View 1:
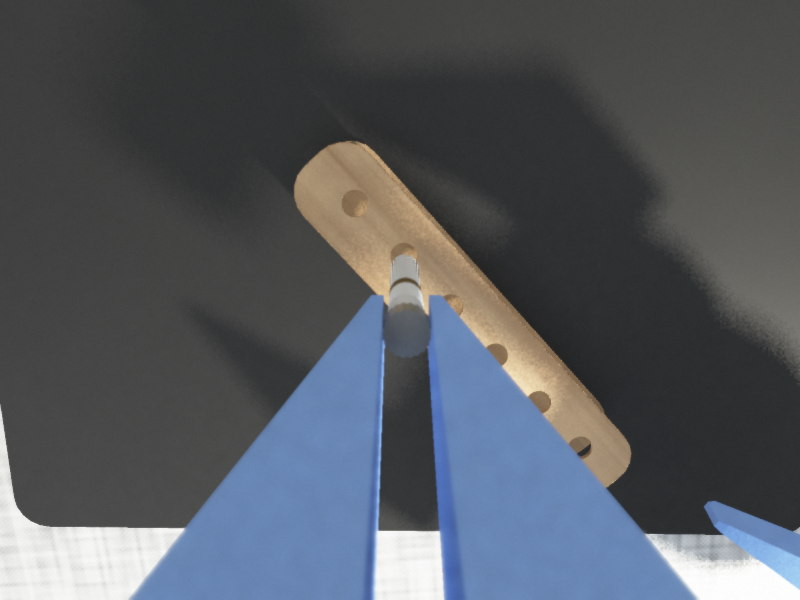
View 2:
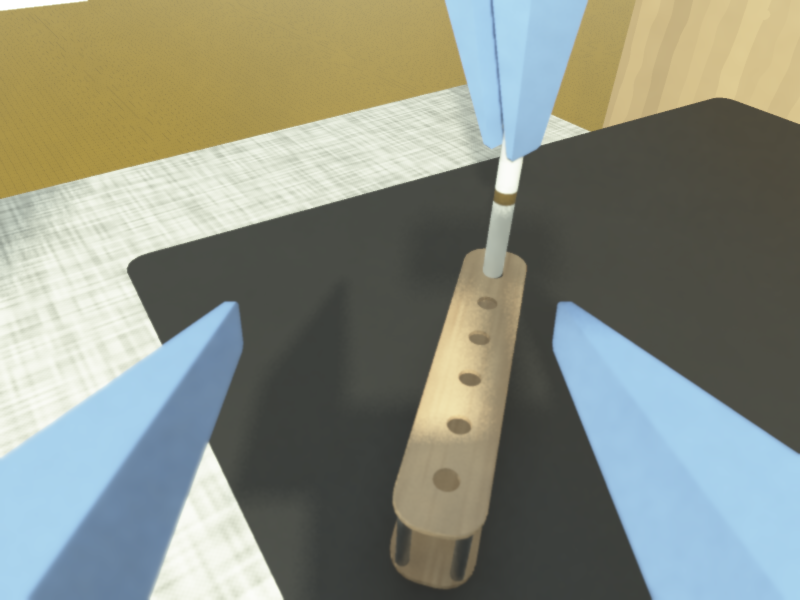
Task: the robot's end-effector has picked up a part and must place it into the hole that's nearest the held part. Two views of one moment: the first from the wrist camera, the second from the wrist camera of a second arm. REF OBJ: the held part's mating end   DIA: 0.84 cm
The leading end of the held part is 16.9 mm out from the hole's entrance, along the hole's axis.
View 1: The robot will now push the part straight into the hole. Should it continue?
Yes. It's lined up and straight, so guide it straight in.
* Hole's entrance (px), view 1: (403, 256)
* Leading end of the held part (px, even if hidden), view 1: (404, 267)
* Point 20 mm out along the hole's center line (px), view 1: (403, 268)
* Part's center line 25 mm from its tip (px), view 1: (405, 285)
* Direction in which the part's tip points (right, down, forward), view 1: [0.00, -0.25, 0.97]
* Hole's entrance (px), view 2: (487, 302)
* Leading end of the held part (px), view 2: (492, 272)
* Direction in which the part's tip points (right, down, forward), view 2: [-0.03, 0.77, 0.64]
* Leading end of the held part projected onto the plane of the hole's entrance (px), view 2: (487, 303)
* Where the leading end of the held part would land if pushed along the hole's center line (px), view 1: (404, 257)
